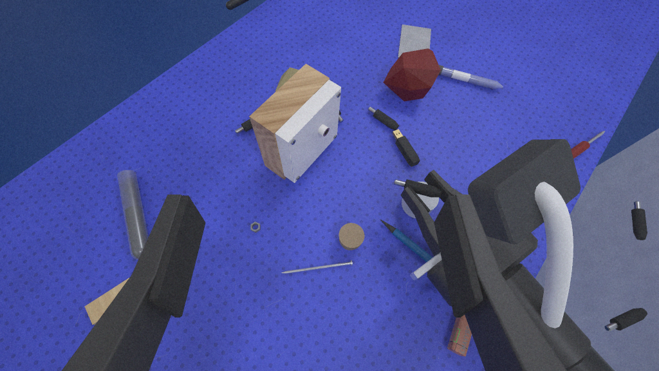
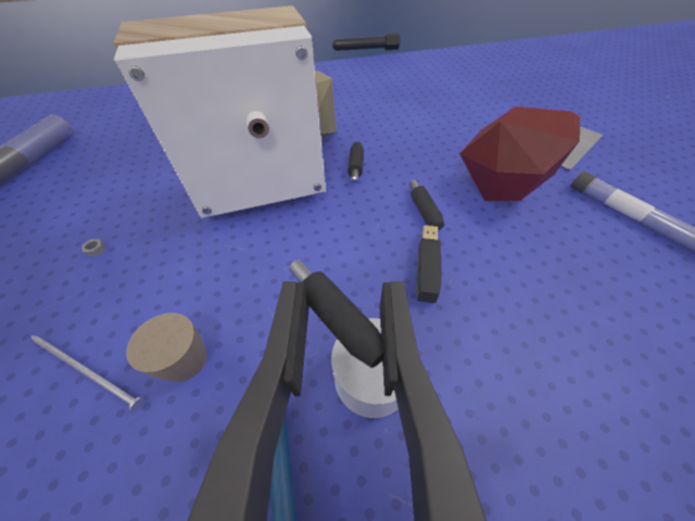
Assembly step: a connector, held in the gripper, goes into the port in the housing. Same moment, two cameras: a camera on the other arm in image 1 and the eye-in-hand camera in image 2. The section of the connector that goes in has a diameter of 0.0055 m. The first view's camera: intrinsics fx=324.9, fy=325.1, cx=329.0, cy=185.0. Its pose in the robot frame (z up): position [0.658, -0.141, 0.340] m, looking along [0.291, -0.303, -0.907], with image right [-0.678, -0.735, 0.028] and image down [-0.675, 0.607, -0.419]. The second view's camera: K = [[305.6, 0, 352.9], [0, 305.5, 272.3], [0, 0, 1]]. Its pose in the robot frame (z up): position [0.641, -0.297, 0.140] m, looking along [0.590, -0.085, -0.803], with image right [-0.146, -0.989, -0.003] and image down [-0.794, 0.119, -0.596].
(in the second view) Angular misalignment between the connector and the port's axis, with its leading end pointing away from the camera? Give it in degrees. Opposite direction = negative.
1
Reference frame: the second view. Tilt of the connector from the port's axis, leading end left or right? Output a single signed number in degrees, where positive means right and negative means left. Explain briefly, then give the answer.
Leading end at [294, 264]
30 mm back along its center line: [347, 322]
If it were straight, that would be at [315, 339]
The difference has a component of 35.4 px right
At about 3.31 px/mm, that's 35.4 / 3.31 = 10.7 mm
Its tail end leans asin(10.7 / 30) = 21° that way, so its leading end points left
Answer: -21
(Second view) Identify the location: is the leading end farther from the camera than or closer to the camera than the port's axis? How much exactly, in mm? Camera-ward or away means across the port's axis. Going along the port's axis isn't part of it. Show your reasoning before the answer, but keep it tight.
The second view: leading end at [294, 264], port at [258, 128]
The first view: leading end at [394, 181], port at [326, 132]
Let g be the gap along the axis, d the offset away from the second view's camera, and s the offset to the right in the second view
s ≈ -1.1 mm
In the second view it looks 44.4 mm out along the axis: 0.45 g + 0.89 d + 0.01 s = 44.4
In the first view it looks 81.7 mm out along the axis: 0.94 g + 0.29 d + 0.15 s = 81.7
Solving: g = 84.9 mm, d = 6.9 mm
Answer: 6.9 mm farther
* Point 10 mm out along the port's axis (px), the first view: [334, 137]
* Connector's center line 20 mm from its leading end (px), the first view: [414, 187]
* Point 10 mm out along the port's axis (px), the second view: [261, 138]
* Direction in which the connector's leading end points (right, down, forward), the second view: [-0.63, -0.61, 0.48]
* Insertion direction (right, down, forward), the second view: [-0.32, -0.76, 0.57]
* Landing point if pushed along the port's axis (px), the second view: [260, 141]
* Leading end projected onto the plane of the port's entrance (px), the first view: [325, 136]
